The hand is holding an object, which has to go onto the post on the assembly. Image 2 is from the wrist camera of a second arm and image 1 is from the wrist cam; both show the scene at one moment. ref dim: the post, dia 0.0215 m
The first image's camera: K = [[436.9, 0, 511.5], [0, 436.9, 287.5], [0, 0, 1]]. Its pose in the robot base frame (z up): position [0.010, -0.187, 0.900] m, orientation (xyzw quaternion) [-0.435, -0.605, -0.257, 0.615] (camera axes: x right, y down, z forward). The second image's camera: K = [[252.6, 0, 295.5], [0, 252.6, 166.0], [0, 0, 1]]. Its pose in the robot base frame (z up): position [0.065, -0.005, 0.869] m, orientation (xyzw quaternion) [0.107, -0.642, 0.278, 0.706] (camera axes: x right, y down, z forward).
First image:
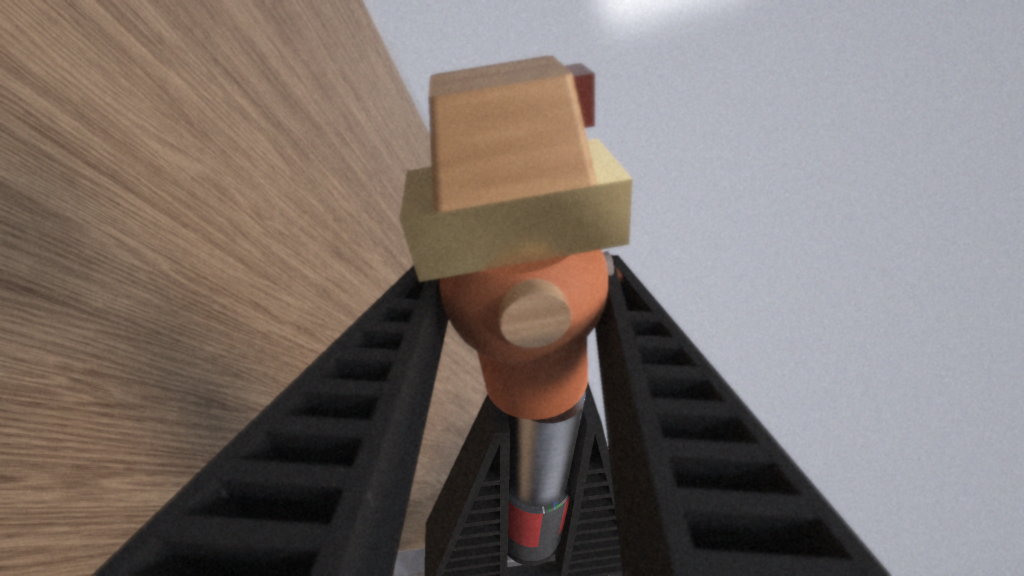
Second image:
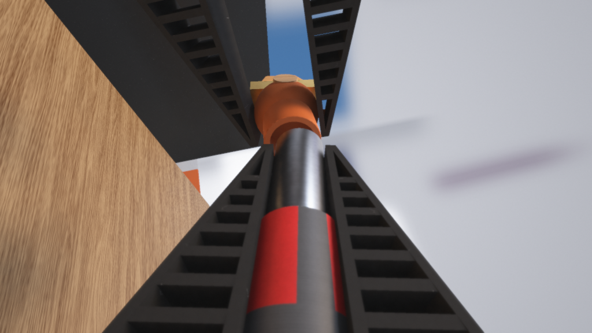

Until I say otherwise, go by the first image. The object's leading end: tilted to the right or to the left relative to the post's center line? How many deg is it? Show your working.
Leading end at (536, 376)
50 mm back along its center line: (513, 209)
If it were straight, that would be at (551, 208)
The difference has a component of 37.3 px to the left
At about 5.1 px/mm, that's 37.3 / 5.1 = 7.3 mm
Its tail end leans asin(7.3 / 50) = 8° that way, so its leading end points to the right
Answer: Right, 8°

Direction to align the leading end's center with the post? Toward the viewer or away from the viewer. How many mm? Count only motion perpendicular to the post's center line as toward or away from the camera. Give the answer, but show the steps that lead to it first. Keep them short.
The first image: leading end at (536, 376), post at (546, 389)
The second image: leading end at (292, 142), post at (299, 148)
Let g be the gap along the axis, d the offset away from the first image's camera, and s the offset to the right in the first image
s ≈ -3.0 mm
In the first image it looks 3.1 mm out along the axis: 0.62 g + 0.78 d + 0.02 s = 3.1
In the second image it looks 2.9 mm out along the axis: 0.57 g - 0.79 d + 0.21 s = 2.9
Solving: g = 5.6 mm, d = -0.4 mm
Answer: Away, 0.4 mm
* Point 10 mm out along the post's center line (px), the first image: (548, 365)
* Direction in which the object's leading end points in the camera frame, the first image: [0.12, 0.78, 0.61]
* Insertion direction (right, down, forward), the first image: [-0.02, 0.78, 0.62]
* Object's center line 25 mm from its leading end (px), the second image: (287, 118)
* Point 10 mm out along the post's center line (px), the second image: (299, 137)
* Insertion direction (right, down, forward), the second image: [-0.02, 0.62, -0.78]
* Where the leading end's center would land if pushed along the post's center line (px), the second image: (292, 149)
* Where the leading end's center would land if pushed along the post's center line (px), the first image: (534, 389)

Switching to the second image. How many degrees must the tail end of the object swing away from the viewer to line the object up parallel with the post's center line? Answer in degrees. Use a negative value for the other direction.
-2

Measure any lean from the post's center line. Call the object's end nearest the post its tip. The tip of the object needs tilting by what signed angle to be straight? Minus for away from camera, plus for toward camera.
-2°

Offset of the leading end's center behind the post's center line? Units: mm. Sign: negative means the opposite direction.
0.4

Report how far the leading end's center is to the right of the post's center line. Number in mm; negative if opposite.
-3.0

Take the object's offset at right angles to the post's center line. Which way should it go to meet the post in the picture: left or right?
Right

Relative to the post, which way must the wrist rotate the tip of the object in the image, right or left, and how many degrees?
Left, 8 degrees

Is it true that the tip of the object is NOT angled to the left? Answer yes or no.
yes
